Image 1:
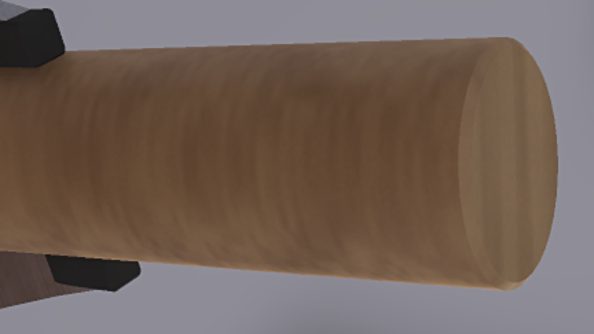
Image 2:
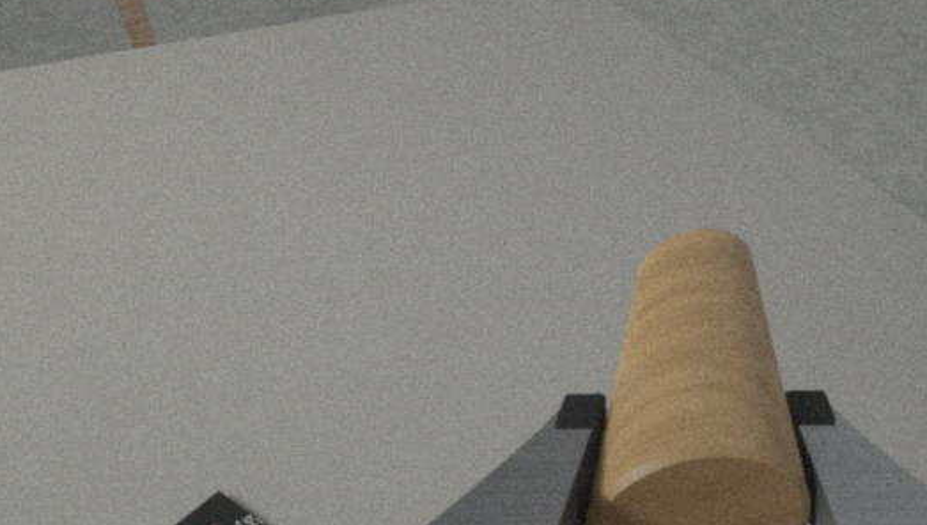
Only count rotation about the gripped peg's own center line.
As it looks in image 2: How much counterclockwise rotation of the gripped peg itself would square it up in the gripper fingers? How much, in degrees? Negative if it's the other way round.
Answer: -20

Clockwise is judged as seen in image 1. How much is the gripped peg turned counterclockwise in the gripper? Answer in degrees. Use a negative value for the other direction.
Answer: -20

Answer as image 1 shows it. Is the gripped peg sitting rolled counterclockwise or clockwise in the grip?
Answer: Clockwise

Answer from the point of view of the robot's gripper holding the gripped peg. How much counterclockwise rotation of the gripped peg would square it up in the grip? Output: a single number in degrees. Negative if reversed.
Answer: -20
